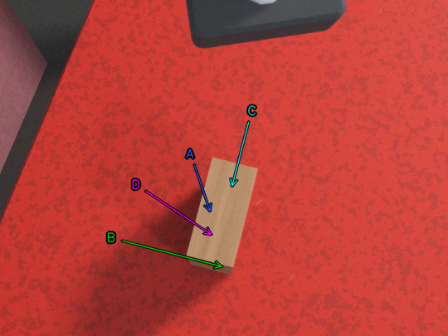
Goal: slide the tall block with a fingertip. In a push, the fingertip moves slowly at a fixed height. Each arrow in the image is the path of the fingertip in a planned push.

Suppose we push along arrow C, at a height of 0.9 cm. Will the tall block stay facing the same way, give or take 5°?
Yes.
